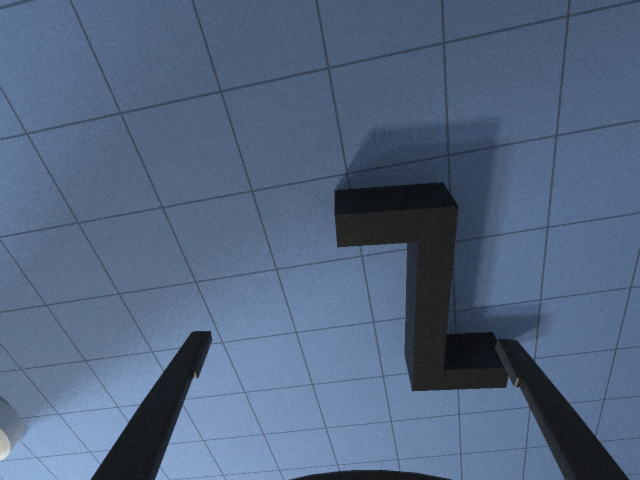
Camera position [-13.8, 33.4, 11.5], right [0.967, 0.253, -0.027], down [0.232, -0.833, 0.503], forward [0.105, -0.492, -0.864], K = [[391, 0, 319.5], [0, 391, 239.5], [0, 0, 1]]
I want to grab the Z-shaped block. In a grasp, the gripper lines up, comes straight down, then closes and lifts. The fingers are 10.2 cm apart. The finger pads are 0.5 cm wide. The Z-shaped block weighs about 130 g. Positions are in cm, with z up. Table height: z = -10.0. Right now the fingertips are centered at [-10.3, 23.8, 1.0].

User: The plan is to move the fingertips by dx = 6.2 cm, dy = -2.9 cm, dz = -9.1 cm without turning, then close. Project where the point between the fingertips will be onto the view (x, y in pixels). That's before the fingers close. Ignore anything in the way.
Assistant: [429, 286]

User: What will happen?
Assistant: It's held firmly, and lifts cleanly.

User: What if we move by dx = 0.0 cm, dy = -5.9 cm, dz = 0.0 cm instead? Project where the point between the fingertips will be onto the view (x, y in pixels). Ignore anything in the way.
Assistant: [312, 435]

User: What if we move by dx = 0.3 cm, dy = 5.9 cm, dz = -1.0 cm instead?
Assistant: [416, 181]
